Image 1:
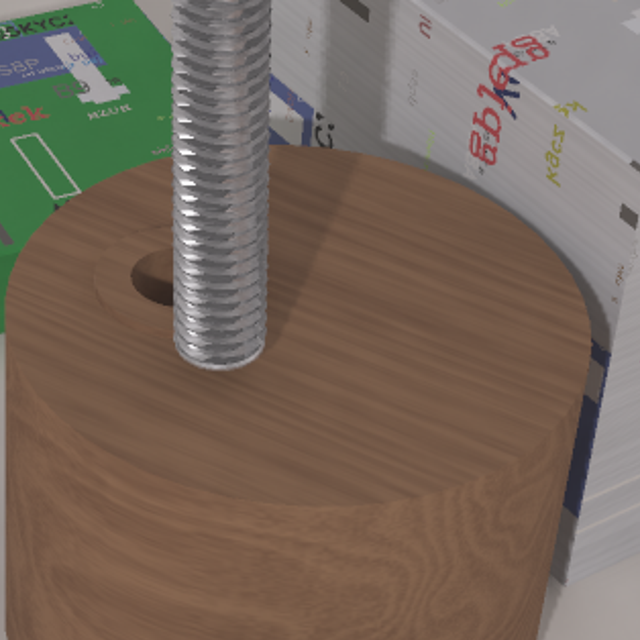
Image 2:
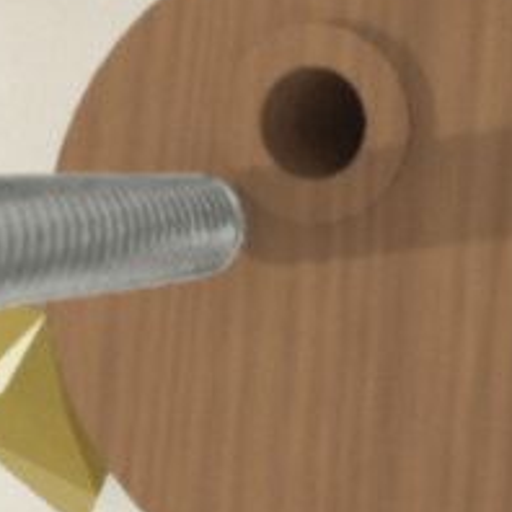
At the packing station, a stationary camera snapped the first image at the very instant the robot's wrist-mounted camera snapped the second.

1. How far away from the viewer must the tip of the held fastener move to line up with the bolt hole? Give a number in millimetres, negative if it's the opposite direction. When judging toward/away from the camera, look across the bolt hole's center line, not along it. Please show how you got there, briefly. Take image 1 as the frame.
Image 1: tip at [219, 344], bolt hole at [179, 277]
Image 2: tip at [200, 225], bolt hole at [312, 123]
Let g be the gap along the axis, d the offset away from image 1's camera, and s the offset to the right in image 1
s ≈ 5.8 mm
In image 1 it looks -8.3 mm out along the axis: 0.8 g + 0.6 d - 0.01 s = -8.3
In image 2 it looks 13.2 mm out along the axis: 0.35 g - 0.87 d - 0.34 s = 13.2
Solving: g = 2.1 mm, d = -16.6 mm
Answer: 16.6

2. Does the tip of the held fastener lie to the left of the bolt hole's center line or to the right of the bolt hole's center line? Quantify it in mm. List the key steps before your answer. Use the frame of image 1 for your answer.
Tip at [219, 344], bolt hole at [179, 277]
Gap along the axis ≈ 2.2 mm
Pushed straight in, it lands at [218, 357]
Its miss has a component of 44.1 px to the right
Scale that way ≈ 7.62 px/mm
Offset = 44.1 / 7.62 = 5.8 mm
Answer: right, 5.8 mm
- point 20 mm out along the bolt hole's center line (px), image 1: [186, 152]
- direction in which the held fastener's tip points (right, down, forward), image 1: [0.01, 0.74, 0.67]
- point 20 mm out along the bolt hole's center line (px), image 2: [242, 125]
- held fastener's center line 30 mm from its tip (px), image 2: [59, 235]
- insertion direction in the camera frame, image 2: [0.37, 0.07, 0.93]
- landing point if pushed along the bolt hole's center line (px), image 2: [208, 224]
